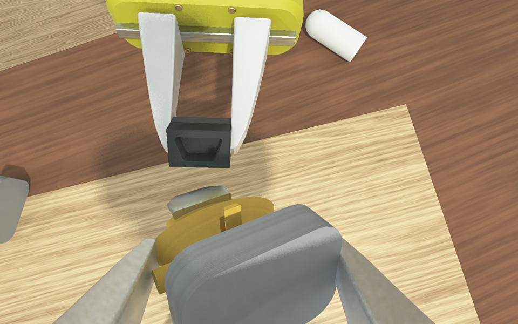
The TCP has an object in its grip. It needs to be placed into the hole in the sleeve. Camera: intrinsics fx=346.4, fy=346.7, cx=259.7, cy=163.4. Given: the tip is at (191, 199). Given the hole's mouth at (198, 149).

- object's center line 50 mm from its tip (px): (242, 264)
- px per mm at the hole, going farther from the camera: 1.5
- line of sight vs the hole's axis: 24.7°
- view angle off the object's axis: 37.0°
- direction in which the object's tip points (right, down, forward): [-0.52, -0.39, 0.76]
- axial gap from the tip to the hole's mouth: 49 mm
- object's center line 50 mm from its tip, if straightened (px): (171, 276)
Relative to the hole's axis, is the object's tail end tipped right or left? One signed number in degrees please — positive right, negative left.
28.0
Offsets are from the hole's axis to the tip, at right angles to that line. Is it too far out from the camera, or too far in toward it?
Too far out from the camera, 4 mm.
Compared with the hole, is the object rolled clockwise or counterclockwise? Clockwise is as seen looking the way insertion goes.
counterclockwise
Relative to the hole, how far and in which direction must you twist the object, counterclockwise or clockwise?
Twist it 4.6° clockwise.
